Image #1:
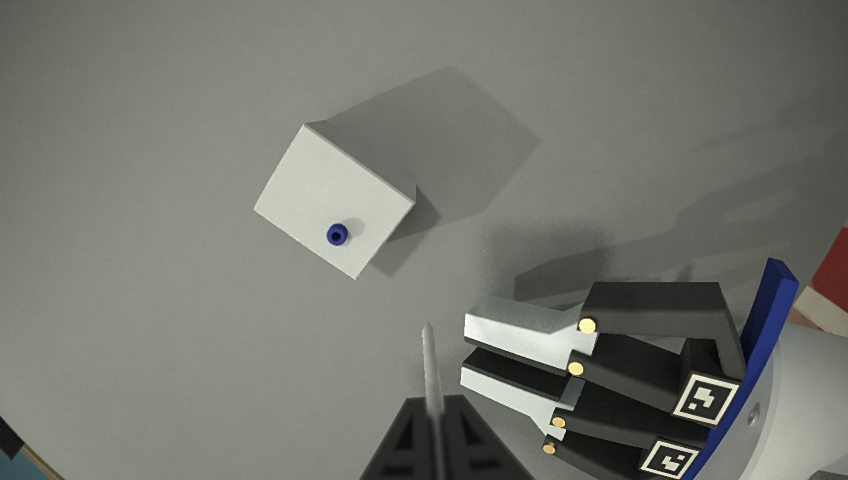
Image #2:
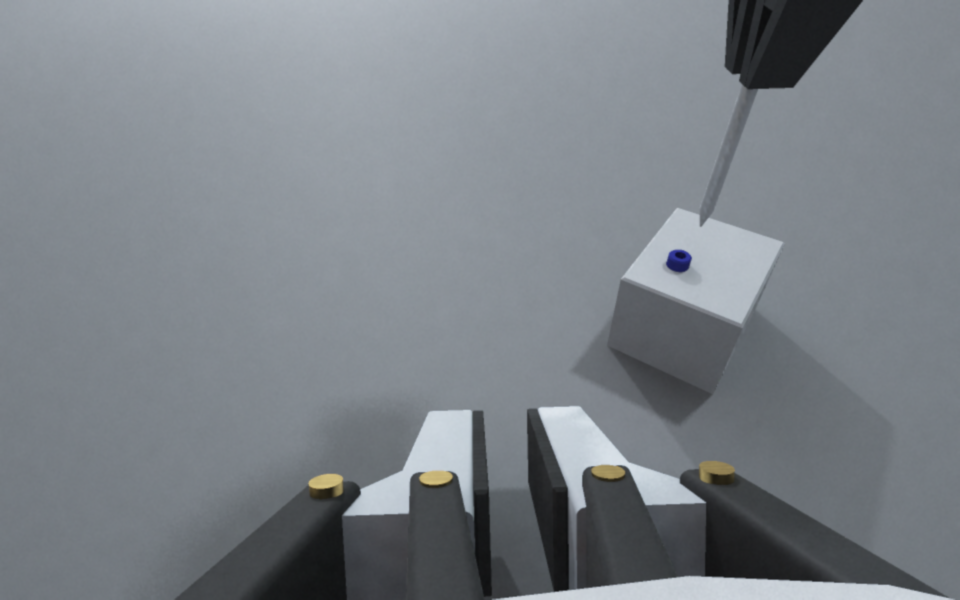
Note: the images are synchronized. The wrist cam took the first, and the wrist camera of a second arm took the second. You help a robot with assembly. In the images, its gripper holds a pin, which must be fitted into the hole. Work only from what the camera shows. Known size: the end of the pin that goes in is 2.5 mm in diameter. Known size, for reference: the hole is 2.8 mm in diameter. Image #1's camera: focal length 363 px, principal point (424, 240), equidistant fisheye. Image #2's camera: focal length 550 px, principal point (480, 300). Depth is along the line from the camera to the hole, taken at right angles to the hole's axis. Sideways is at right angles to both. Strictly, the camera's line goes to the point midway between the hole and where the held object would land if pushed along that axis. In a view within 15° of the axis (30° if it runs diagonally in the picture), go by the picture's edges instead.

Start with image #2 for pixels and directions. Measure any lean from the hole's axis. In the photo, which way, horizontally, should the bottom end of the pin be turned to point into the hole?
Right

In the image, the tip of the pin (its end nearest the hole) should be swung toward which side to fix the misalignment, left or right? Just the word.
right

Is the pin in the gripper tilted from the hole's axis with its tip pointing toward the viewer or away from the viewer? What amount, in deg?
0°

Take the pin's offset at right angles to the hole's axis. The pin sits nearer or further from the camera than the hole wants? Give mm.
Nearer, 26.2 mm.

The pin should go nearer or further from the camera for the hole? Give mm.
Further, 26.2 mm.
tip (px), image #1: (427, 321)
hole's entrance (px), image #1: (336, 236)
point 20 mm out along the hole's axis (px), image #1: (318, 267)
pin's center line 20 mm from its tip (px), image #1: (432, 383)
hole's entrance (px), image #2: (680, 255)
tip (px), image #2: (700, 226)
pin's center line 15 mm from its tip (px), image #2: (726, 152)
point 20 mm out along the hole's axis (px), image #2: (700, 185)
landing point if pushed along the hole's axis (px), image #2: (669, 327)
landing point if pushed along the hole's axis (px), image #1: (424, 268)

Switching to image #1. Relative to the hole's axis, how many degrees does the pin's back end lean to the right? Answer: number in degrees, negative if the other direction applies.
0

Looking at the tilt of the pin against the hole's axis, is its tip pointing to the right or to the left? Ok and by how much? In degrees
0°
